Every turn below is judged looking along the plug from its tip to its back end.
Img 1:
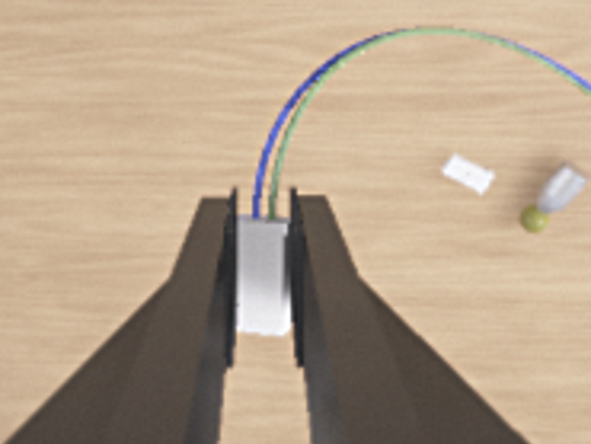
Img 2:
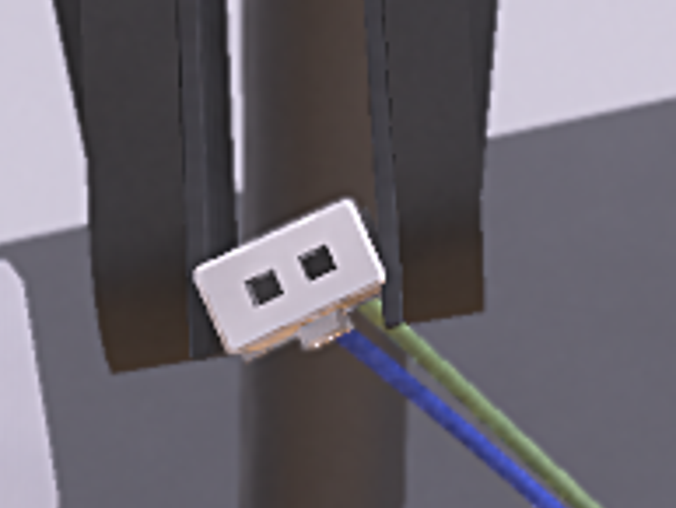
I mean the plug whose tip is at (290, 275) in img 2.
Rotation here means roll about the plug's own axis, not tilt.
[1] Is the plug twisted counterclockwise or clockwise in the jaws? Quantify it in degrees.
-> 19° counterclockwise
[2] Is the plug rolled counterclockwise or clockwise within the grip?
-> Counterclockwise
